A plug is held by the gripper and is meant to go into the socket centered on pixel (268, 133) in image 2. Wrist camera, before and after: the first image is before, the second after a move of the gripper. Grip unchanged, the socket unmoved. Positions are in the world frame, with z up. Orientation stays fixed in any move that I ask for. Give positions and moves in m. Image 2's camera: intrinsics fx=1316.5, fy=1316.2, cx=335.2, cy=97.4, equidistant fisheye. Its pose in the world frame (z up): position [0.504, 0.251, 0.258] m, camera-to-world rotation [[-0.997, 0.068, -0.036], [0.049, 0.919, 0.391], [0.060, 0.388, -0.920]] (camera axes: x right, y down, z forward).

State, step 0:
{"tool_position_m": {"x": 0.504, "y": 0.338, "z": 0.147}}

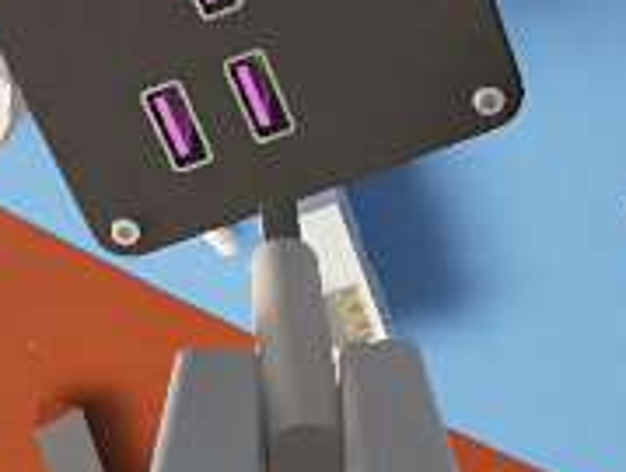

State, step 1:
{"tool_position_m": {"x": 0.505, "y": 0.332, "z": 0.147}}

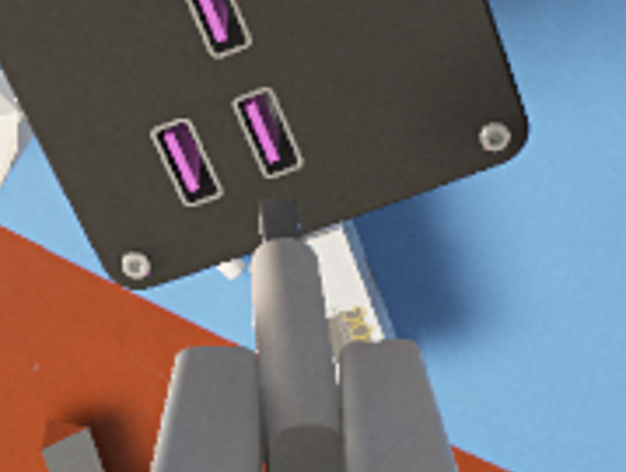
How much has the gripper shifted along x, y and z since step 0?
{"x": 0.001, "y": -0.006, "z": 0.000}

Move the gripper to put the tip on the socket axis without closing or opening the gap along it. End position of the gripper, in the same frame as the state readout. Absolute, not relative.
{"x": 0.506, "y": 0.330, "z": 0.147}
